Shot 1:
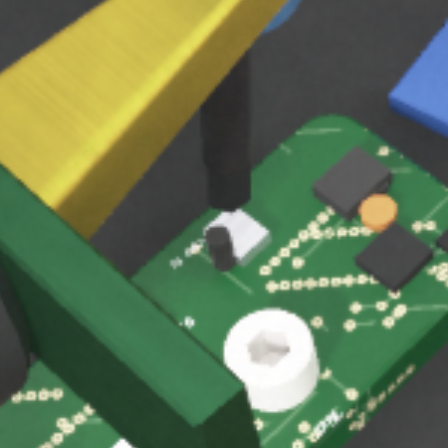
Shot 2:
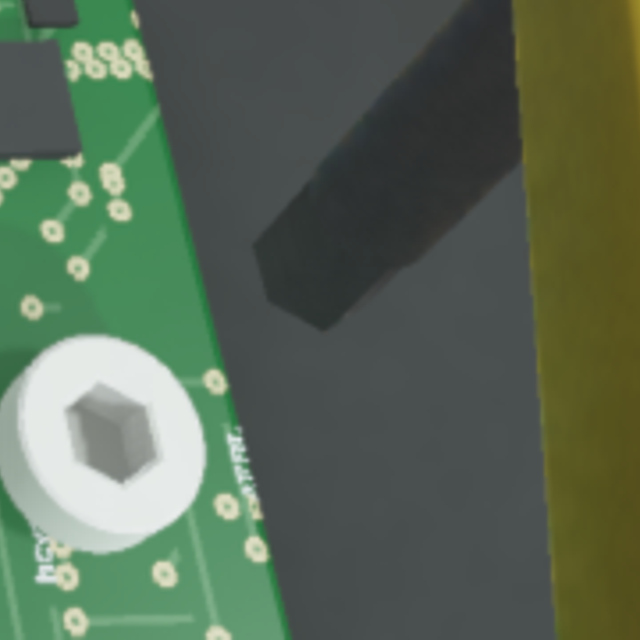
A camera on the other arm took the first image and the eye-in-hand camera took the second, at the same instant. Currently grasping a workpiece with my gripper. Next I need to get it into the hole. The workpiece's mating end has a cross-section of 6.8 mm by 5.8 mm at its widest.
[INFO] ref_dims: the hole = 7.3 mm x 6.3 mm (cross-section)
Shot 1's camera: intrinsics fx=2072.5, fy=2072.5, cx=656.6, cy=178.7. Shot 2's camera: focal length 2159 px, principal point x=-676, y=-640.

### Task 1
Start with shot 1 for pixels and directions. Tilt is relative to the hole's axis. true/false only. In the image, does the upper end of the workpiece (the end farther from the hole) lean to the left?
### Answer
false
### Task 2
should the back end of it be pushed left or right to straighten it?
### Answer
left
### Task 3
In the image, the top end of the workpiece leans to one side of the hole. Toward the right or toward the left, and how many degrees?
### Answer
Toward the right, 9°
